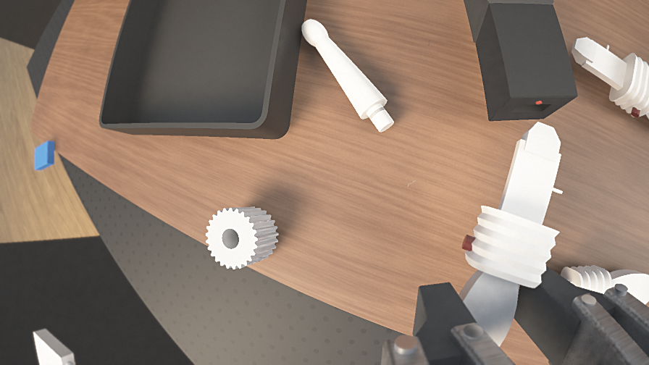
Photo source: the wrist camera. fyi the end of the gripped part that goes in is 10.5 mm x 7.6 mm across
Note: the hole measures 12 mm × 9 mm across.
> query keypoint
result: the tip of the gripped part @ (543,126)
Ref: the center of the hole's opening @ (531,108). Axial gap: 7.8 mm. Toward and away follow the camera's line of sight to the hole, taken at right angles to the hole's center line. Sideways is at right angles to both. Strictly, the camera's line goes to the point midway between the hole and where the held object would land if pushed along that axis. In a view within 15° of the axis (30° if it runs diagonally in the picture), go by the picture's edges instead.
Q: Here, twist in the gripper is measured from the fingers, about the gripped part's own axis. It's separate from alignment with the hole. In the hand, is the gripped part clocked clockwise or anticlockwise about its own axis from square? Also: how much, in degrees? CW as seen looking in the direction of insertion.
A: Anticlockwise, 21 deg

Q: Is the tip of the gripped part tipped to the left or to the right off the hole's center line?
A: Right

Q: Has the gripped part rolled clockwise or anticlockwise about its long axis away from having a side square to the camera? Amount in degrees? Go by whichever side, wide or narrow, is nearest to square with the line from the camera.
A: Clockwise, 17 deg

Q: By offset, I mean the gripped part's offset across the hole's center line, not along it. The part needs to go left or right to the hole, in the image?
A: Left

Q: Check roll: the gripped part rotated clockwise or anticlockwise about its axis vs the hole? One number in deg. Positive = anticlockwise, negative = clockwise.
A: 2

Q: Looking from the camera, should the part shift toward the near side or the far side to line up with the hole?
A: Far side
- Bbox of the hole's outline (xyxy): [511, 104, 551, 112]
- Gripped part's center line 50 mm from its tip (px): (493,288)
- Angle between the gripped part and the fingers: 80 deg
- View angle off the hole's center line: 76 deg
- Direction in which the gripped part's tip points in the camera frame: [0.31, -0.95, -0.05]
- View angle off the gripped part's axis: 72 deg
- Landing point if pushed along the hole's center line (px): (539,100)
